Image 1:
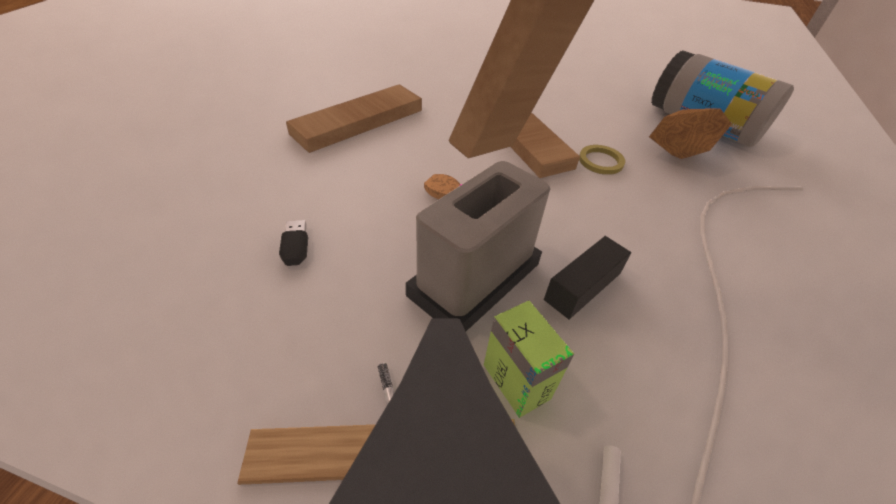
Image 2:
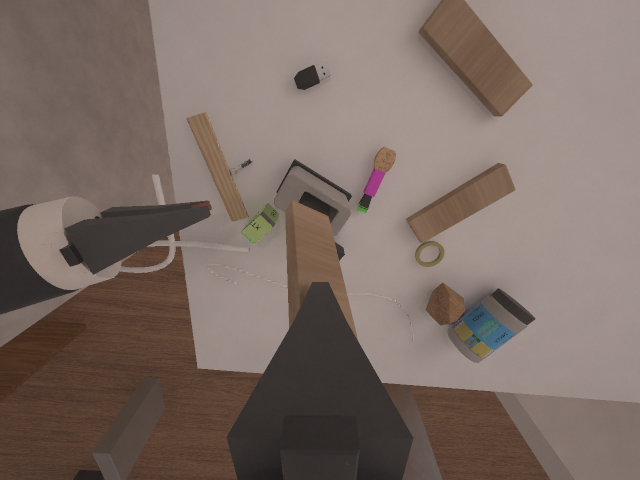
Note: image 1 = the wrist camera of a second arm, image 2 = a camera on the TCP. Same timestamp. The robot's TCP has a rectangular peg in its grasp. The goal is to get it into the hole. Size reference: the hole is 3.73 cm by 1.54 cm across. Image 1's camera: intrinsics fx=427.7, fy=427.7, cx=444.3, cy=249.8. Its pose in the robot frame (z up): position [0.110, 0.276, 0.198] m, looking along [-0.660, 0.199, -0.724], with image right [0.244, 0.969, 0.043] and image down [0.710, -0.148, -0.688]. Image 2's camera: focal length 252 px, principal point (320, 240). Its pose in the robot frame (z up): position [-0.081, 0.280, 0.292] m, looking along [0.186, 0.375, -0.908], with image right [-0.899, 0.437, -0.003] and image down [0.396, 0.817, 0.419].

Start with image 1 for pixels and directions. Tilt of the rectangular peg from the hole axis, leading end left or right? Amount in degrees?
left, 18°

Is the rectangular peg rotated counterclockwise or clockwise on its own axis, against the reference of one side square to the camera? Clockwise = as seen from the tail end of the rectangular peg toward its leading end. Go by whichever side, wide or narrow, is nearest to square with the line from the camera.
clockwise

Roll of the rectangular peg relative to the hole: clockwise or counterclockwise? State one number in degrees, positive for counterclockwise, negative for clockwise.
0

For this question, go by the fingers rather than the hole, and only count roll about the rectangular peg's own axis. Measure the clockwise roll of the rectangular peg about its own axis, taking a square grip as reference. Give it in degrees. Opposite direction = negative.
30

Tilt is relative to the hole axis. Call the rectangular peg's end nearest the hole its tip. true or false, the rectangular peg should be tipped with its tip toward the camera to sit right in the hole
false

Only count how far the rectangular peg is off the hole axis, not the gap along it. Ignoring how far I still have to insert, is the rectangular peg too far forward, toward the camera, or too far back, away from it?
It's too far forward.

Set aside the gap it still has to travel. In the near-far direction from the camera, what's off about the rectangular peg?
It's too near the camera.
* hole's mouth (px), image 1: (488, 194)
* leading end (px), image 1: (481, 145)
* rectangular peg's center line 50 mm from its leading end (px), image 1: (539, 30)
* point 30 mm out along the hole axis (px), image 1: (495, 142)
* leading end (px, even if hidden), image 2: (307, 213)
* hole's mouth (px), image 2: (317, 207)
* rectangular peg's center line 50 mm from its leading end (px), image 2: (313, 257)
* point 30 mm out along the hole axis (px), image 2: (317, 218)
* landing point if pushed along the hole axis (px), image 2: (308, 202)
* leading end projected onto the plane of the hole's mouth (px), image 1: (474, 202)
